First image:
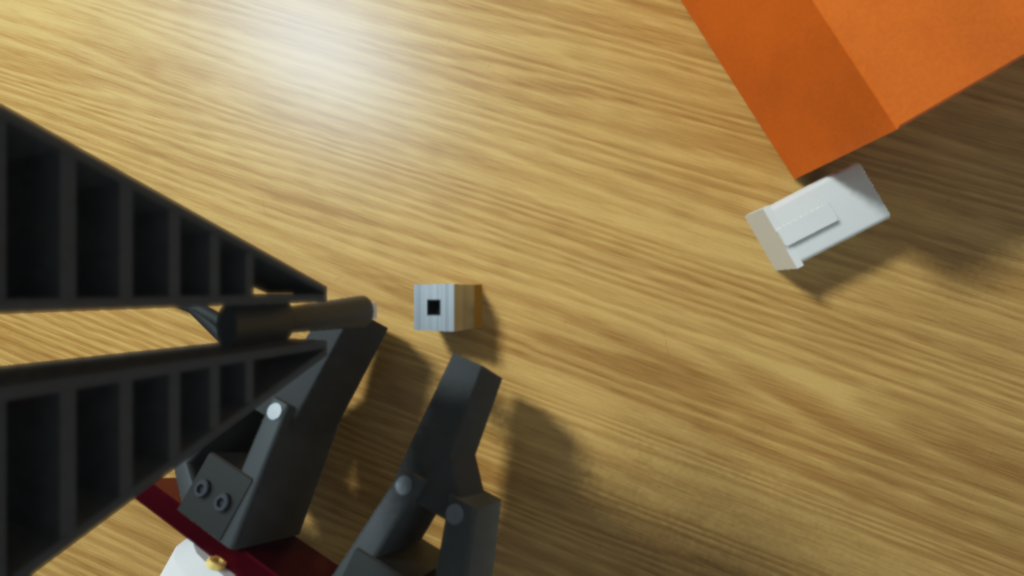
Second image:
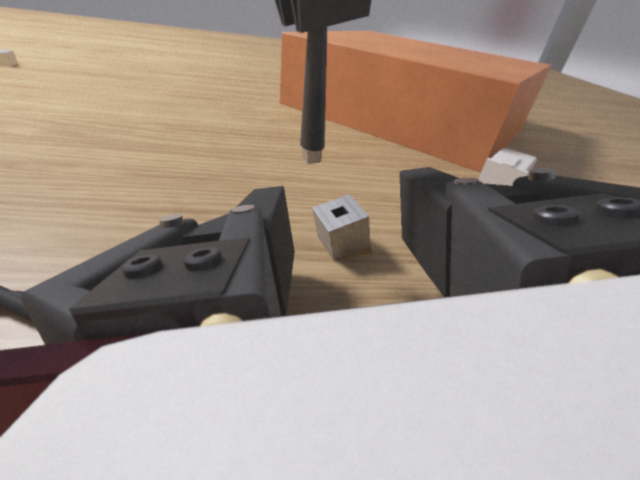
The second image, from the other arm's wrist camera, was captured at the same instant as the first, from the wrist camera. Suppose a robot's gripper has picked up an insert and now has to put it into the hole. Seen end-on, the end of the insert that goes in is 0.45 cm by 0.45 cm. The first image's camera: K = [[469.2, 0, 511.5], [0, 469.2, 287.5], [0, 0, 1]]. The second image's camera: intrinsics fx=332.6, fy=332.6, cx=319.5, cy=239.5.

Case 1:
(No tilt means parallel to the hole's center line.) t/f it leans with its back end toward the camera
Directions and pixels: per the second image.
false
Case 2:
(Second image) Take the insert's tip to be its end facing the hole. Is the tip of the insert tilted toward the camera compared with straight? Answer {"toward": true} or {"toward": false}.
{"toward": true}
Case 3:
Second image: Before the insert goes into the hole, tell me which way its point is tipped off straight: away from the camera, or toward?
Toward
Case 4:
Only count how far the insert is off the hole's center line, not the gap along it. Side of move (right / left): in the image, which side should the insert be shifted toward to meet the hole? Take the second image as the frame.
Right
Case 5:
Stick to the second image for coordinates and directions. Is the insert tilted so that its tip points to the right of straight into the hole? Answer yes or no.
no
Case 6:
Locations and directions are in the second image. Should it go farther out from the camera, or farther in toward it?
Farther out from the camera, 2.2 mm.
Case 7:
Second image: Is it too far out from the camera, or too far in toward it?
Too far in toward the camera, 2.2 mm.
